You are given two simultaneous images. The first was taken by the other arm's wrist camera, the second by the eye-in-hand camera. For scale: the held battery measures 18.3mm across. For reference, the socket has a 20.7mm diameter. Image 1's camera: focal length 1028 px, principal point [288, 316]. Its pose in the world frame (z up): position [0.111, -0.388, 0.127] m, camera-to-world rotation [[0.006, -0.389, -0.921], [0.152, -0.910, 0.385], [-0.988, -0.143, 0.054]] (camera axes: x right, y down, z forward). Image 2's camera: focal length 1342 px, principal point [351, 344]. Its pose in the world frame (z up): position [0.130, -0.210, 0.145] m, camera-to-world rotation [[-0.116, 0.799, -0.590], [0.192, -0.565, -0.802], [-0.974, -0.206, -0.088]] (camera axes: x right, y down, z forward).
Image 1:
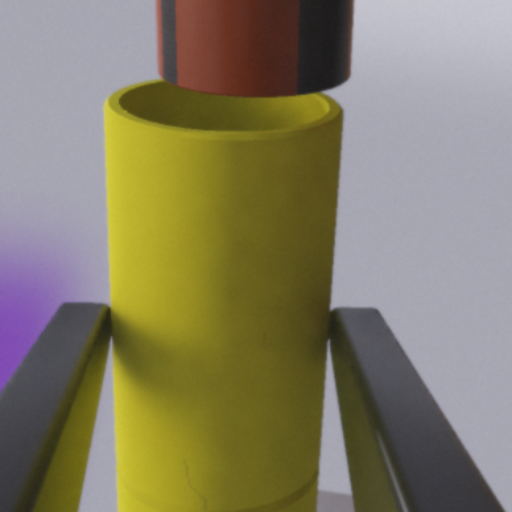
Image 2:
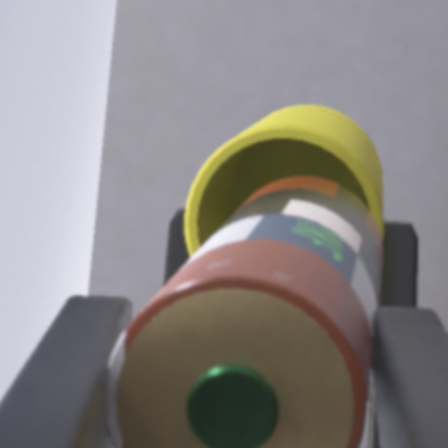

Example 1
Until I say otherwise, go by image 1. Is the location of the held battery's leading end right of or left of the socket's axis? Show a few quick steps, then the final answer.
Tip at [254, 75], socket at [224, 102]
Gap along the axis ≈ 3.4 mm
Pushed straight in, it lands at [253, 110]
Its miss has a component of 28.8 px right
Scale that way ≈ 10.26 px/mm
Offset = 28.8 / 10.26 = 2.8 mm
=> Right
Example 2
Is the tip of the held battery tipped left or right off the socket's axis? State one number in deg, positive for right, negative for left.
1
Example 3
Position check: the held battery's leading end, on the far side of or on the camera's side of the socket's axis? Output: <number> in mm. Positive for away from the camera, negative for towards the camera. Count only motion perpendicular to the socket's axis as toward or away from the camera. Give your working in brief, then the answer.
Tip at [254, 75], socket at [224, 102]
Gap along the axis ≈ 3.4 mm
Pushed straight in, it lands at [253, 110]
Its miss has a component of 7.0 px towards the camera
Scale that way ≈ 2.62 px/mm
Offset = 7.0 / 2.62 = 2.7 mm
=> -2.7
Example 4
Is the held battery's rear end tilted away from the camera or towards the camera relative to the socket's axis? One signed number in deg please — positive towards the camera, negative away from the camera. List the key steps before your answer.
If it were straight, the held battery would be seen about 77° from end-on
It's seen about 77° from end-on
Its rear end leans 77 - 77 = 0°
=> 0
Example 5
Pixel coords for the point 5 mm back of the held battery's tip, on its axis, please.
[255, 21]
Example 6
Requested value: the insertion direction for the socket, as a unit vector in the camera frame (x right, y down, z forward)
[-0.04, 0.90, 0.44]
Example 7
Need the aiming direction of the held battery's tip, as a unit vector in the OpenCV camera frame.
[-0.02, 0.89, 0.45]
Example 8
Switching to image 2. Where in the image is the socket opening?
[284, 226]
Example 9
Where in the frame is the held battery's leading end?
[304, 254]
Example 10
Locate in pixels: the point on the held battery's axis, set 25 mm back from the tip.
[285, 296]
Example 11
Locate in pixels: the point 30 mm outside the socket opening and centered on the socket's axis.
[262, 267]
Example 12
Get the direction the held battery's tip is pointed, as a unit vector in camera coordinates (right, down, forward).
[0.04, -0.23, 0.97]
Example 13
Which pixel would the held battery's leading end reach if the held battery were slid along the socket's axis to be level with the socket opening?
[306, 250]
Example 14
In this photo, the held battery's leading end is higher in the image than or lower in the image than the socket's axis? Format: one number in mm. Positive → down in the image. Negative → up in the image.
2.9
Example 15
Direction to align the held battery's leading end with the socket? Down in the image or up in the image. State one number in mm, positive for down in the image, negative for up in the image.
-2.9
